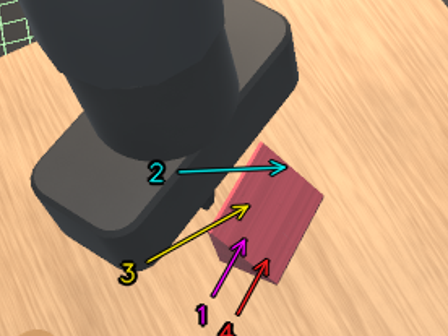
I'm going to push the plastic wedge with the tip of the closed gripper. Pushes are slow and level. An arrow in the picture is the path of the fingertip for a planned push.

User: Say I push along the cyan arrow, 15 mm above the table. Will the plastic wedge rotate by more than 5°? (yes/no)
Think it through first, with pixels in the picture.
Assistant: The push goes from [179, 171] to [284, 167].
In the picture, it goes mostly right.
The center of mass is at [261, 214].
The push's line passes above the center of mass.
Pushing right, above the center of mass, turns it clockwise.
Answer: yes
